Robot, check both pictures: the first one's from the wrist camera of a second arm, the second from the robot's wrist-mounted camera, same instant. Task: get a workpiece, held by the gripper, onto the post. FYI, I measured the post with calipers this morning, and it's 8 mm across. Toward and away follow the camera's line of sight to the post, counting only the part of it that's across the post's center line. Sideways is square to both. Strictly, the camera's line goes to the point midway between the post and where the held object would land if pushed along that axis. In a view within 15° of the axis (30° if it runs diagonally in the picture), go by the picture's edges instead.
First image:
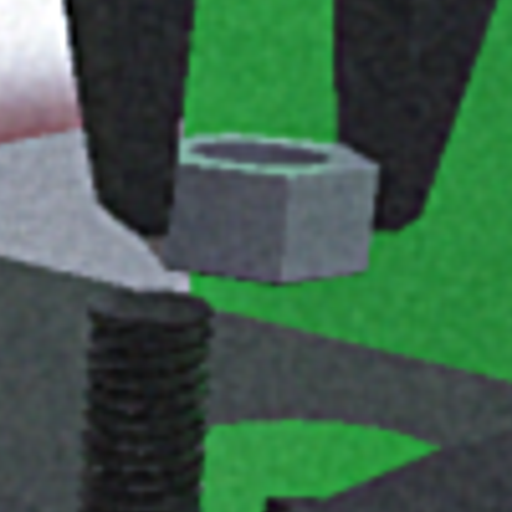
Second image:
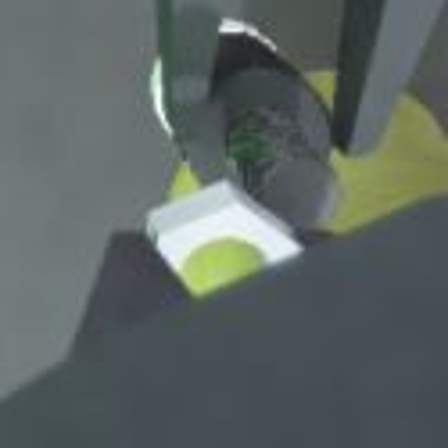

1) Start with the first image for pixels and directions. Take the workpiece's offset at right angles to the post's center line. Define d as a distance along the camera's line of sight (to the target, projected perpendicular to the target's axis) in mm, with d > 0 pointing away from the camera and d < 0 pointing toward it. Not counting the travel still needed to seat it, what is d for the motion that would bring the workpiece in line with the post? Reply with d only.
-7.6

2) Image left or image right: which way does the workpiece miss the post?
Image right

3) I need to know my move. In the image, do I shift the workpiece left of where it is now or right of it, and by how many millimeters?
Left of it, 6.0 mm

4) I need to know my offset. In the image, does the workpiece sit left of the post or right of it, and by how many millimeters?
Right of it, 6.0 mm
